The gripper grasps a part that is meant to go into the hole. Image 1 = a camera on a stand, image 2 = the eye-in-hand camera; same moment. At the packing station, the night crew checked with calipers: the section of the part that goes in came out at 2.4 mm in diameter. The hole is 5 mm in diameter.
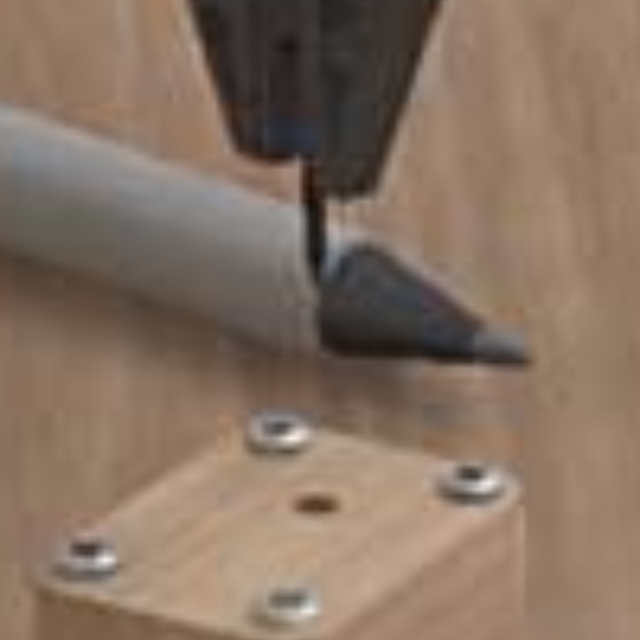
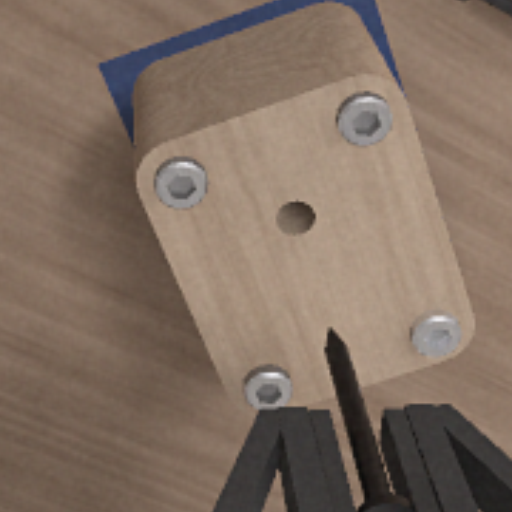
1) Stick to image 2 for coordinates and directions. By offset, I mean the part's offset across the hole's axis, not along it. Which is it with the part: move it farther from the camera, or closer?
Move it farther from the camera, 1.0 mm.
